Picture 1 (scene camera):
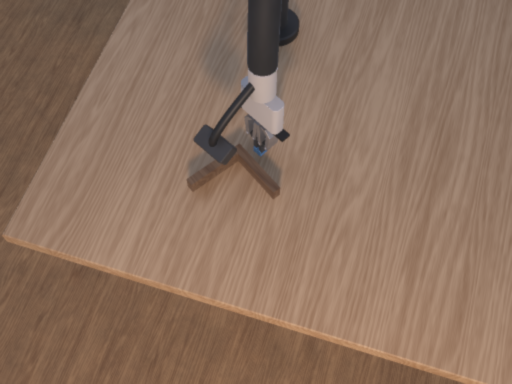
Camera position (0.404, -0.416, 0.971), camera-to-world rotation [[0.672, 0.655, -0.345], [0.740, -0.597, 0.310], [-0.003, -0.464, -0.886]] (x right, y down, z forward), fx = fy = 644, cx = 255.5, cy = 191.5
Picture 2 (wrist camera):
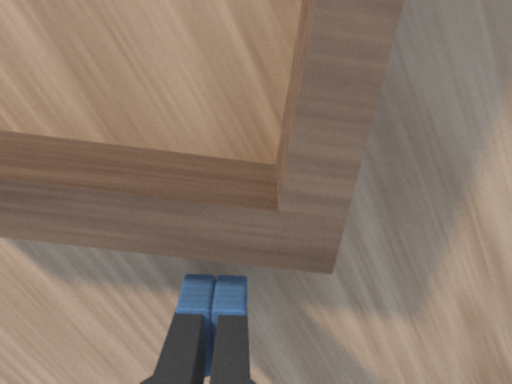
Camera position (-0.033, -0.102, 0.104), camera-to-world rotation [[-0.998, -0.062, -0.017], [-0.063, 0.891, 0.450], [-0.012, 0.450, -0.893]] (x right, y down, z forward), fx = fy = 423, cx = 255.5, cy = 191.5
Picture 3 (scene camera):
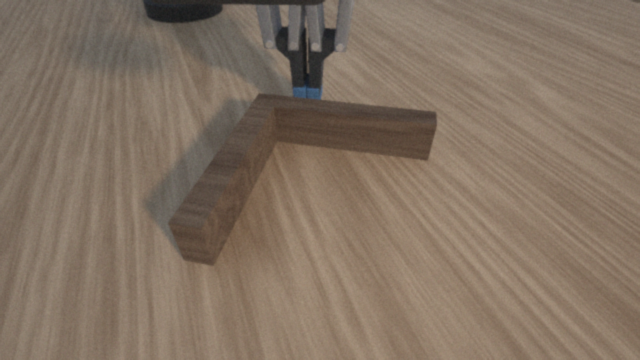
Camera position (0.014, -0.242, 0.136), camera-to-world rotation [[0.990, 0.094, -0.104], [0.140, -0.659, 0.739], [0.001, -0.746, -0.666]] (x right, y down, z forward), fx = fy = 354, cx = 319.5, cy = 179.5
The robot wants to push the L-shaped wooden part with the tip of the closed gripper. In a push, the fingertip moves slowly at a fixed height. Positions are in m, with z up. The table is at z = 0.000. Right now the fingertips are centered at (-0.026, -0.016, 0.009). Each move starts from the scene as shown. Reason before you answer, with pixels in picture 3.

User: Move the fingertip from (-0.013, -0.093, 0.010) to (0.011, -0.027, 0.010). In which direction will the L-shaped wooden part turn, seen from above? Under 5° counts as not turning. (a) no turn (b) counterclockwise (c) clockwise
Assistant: Center of mass: (295, 146)
Path: (308, 167) to (358, 110)
Looking along the push, its line passes 0.014 m right of the center of mass.
Pushing on the right turns it counterclockwise.
Answer: b

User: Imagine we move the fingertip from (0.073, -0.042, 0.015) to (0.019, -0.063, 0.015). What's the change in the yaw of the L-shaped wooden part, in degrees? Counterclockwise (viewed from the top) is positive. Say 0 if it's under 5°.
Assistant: Center of mass: (295, 146)
Path: (456, 122) to (369, 133)
Looking along the push, its line passes 0.001 m left of the center of mass.
That leaves almost no lever to turn it.
Answer: 0

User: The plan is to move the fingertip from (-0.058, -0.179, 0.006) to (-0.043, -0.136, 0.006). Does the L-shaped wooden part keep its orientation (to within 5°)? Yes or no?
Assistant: Center of mass: (295, 146)
Path: (160, 301) to (233, 224)
The line of the push goes through the center of mass.
That leaves almost no lever to turn it.
Answer: Yes

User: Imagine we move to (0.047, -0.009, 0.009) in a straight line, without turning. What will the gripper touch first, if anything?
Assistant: Path of the gripper's tip: (308, 99) to (410, 101)
Height above the table: 0.009 m to 0.009 m
Nothing is in the way.
Answer: Nothing
